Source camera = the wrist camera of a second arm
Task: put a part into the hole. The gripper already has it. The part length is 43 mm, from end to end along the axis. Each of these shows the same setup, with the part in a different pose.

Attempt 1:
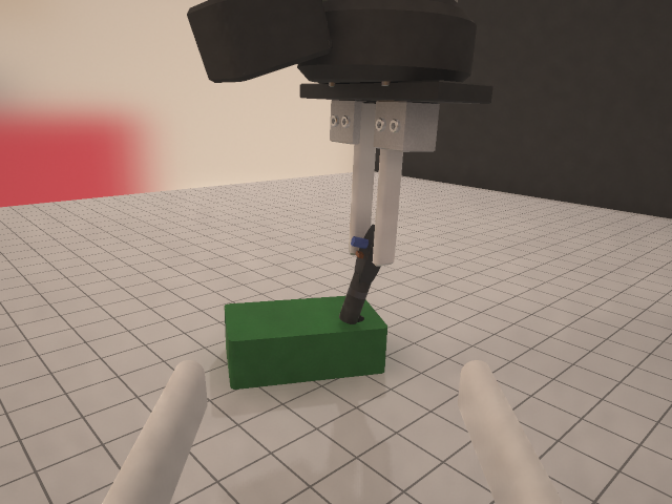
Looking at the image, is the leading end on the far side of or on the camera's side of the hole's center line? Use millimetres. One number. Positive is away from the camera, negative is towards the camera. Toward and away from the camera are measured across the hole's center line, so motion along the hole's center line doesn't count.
-5
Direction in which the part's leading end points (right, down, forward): [-0.30, 0.91, 0.28]

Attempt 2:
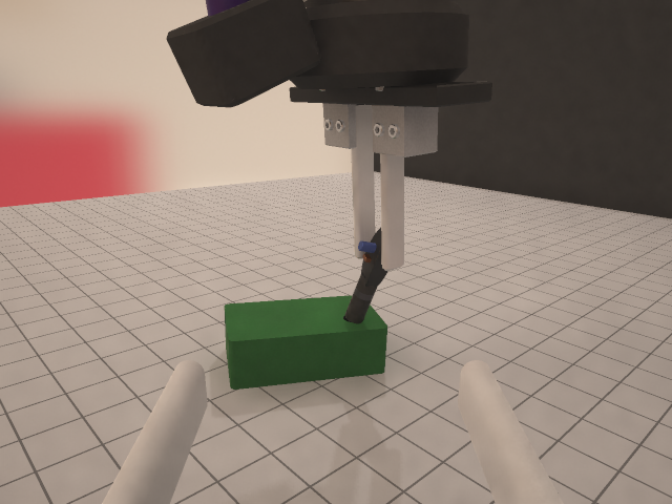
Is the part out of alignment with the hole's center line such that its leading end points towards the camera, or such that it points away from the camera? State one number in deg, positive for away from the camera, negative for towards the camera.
9
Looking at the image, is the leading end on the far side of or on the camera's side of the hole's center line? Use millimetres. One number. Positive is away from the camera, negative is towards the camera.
-3
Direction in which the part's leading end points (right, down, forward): [-0.31, 0.85, 0.43]

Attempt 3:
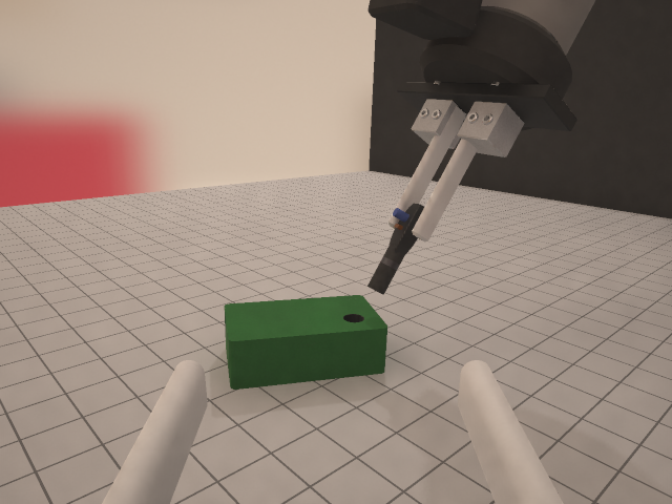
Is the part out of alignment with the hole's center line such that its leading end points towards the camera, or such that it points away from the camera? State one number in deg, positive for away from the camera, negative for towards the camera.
-19
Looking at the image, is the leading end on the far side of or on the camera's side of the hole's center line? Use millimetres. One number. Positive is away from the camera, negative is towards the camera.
7
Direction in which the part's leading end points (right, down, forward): [-0.47, 0.88, 0.00]

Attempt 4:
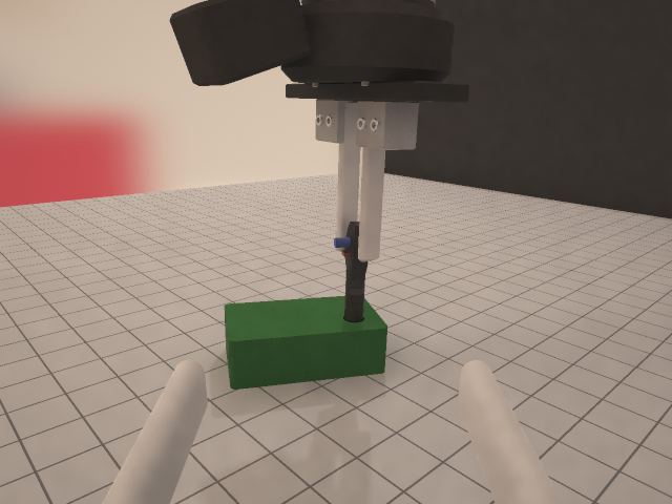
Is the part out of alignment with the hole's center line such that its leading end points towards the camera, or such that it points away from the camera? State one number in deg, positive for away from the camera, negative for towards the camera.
0
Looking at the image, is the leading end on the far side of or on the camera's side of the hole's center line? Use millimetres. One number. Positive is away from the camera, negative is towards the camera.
0
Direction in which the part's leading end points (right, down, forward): [-0.03, 0.96, 0.30]

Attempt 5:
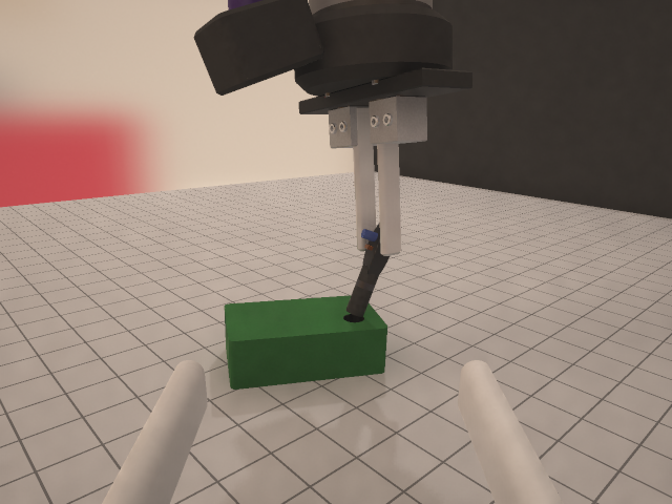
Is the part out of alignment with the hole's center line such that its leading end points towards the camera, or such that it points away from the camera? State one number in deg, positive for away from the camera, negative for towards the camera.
-12
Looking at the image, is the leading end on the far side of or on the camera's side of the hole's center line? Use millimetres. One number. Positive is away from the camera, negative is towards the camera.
2
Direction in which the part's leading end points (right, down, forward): [-0.35, 0.93, 0.11]

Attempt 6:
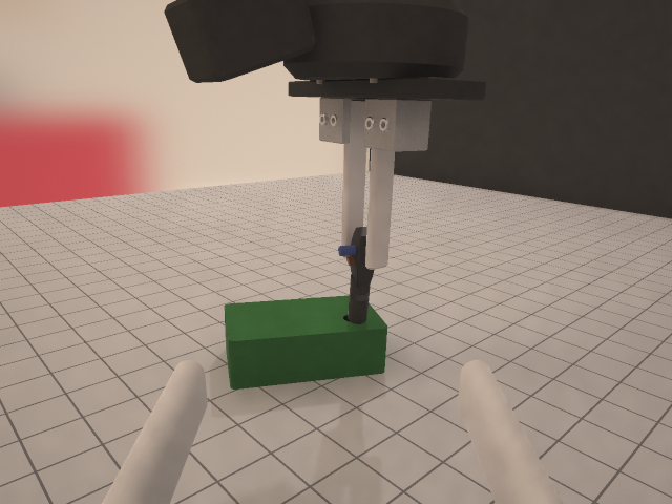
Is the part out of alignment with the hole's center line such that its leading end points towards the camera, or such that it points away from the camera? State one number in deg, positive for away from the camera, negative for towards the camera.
14
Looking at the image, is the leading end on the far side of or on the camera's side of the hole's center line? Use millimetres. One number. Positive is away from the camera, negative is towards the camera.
-4
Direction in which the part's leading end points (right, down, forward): [-0.04, 0.86, 0.51]

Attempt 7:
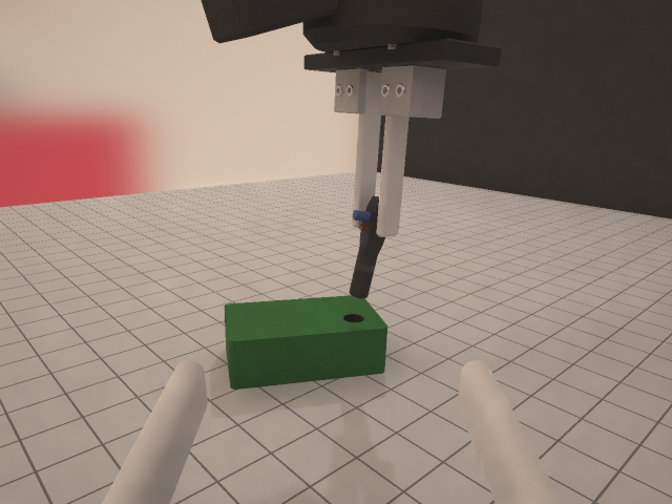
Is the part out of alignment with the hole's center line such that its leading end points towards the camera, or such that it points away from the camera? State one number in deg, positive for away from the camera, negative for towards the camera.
2
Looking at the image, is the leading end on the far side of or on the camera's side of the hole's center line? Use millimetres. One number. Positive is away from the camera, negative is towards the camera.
-2
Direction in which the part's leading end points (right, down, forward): [-0.20, 0.92, 0.33]

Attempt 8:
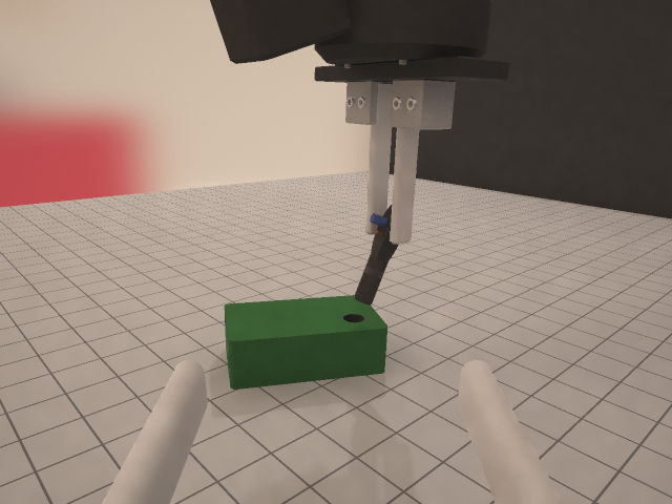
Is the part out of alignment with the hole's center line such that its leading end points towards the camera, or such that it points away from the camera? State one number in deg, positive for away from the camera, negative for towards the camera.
-12
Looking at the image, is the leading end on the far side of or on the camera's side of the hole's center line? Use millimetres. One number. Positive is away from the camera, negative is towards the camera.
-4
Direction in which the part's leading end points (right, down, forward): [-0.35, 0.93, 0.10]
